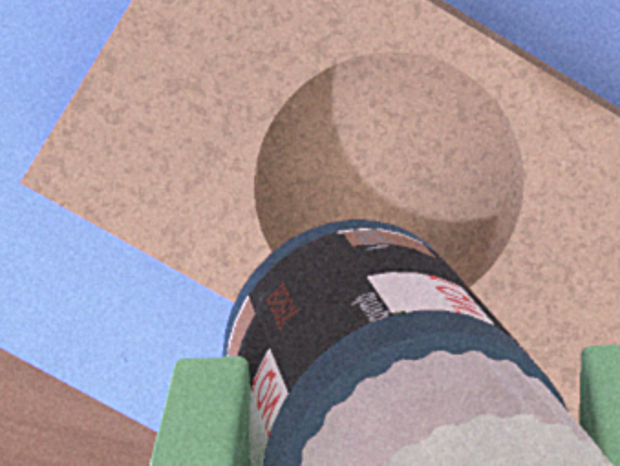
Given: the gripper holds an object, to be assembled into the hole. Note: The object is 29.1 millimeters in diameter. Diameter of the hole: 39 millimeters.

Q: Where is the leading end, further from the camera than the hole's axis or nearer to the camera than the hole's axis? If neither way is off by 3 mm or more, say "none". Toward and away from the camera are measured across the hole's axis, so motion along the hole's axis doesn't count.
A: Further
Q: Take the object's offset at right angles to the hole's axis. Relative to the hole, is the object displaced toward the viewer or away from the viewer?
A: Away from the viewer
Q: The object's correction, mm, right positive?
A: 9 mm
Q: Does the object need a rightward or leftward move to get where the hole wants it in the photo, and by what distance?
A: Rightward, 9 mm
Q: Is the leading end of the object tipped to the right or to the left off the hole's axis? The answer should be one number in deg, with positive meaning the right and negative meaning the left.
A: -11.5
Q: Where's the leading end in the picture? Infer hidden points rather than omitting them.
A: (343, 334)
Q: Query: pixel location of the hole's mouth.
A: (390, 185)
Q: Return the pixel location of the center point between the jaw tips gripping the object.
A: (416, 430)
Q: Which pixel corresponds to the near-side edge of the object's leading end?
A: (329, 233)
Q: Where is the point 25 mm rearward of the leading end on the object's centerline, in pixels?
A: (401, 436)
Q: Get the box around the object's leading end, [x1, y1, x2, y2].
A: [238, 231, 443, 437]
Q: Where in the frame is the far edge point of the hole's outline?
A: (407, 313)
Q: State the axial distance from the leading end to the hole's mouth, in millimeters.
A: 32 mm
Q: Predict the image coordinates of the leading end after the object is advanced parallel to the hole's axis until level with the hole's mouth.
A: (337, 238)
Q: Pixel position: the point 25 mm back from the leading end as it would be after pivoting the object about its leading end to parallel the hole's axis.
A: (351, 446)
